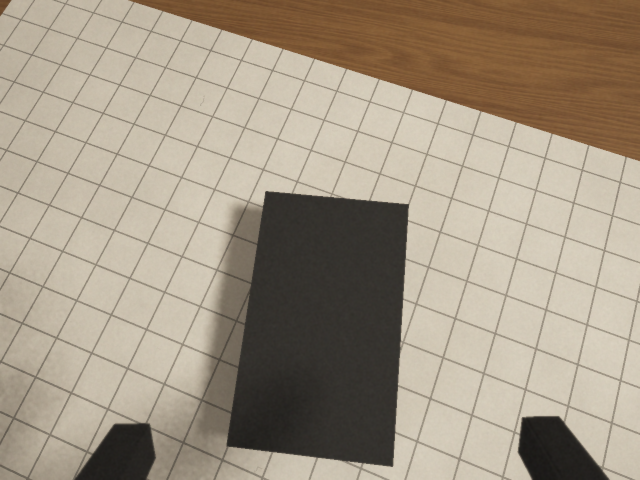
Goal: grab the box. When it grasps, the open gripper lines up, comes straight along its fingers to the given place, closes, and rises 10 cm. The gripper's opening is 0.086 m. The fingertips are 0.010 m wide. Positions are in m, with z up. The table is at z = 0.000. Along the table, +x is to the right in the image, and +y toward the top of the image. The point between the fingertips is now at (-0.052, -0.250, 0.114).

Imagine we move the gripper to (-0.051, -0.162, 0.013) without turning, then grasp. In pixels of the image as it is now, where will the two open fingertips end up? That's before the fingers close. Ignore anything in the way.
(246, 224) and (421, 219)

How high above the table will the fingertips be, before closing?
0.013 m

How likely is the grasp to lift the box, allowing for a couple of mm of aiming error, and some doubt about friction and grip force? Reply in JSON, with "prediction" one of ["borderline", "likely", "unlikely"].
{"prediction": "likely"}
